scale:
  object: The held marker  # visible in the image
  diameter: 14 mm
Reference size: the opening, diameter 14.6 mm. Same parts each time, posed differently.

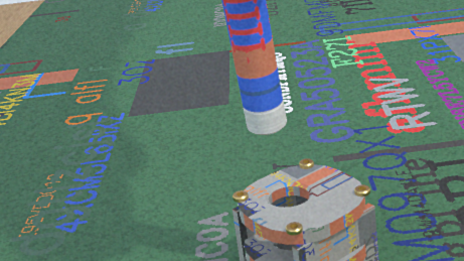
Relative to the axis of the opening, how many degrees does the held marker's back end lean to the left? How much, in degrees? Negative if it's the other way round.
+3
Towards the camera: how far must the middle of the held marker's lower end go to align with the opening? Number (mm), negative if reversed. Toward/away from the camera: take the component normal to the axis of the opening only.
+6.1
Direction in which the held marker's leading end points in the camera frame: [0.15, 0.90, 0.40]

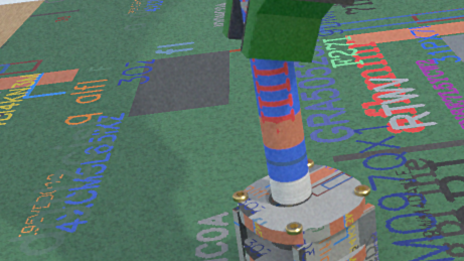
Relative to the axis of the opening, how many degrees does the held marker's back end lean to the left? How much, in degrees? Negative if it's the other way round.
+2
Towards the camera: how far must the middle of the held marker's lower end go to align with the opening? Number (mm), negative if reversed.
-1.5
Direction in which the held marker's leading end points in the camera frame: [0.13, 0.93, 0.35]

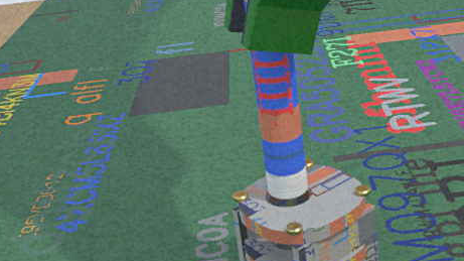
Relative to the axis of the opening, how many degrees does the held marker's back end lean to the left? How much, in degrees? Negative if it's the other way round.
0
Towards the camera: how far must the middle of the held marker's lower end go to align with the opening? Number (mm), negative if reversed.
0.0
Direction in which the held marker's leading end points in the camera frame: [0.10, 0.94, 0.32]

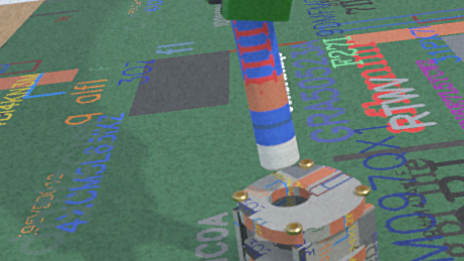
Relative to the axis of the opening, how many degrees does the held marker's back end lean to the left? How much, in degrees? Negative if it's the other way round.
+4
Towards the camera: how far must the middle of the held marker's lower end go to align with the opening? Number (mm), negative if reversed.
+6.2
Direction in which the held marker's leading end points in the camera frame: [0.18, 0.96, 0.23]

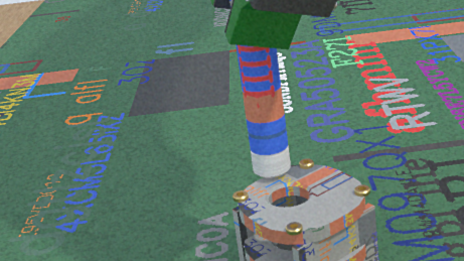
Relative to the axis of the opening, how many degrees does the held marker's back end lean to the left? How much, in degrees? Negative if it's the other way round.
0
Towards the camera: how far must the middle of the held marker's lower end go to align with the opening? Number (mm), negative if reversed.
+15.9
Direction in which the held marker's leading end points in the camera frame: [0.11, 0.94, 0.31]

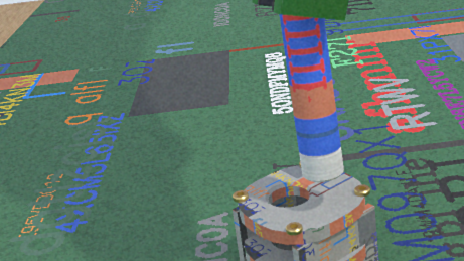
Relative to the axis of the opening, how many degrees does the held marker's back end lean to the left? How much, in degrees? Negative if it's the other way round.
+2
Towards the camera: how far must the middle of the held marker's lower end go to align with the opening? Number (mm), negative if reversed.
-10.0
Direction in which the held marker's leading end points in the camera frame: [0.14, 0.96, 0.22]

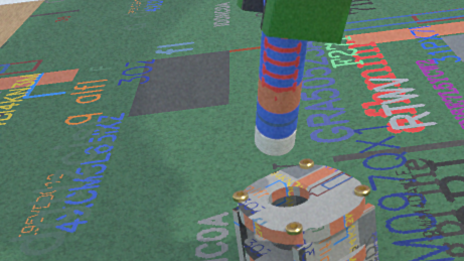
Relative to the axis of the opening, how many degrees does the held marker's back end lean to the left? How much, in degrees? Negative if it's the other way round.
-8
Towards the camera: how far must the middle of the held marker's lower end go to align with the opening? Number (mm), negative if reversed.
+3.5
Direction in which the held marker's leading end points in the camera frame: [-0.07, 0.74, 0.67]

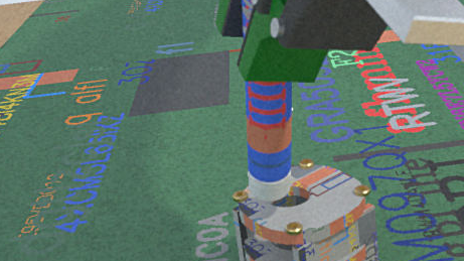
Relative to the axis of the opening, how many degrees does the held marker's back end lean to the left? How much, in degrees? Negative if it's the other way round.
-5
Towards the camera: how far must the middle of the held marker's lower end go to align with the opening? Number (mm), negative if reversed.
-10.7
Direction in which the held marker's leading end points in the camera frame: [-0.01, 0.81, 0.58]
